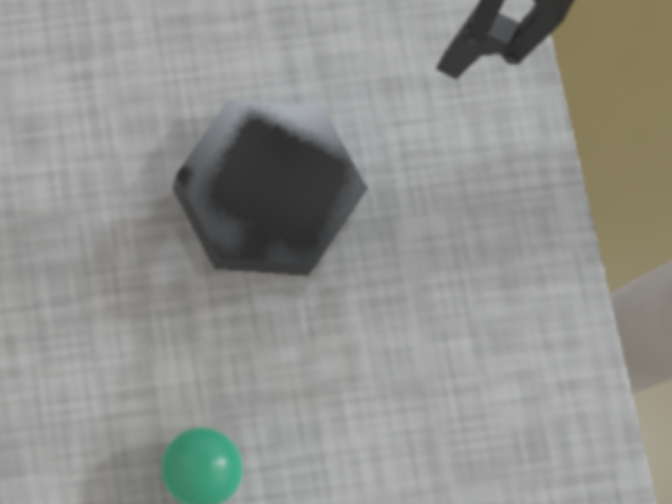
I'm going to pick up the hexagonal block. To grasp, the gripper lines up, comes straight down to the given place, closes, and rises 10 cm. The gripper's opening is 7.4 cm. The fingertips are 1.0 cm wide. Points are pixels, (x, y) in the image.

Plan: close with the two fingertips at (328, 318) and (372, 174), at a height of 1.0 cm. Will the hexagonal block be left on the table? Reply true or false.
true
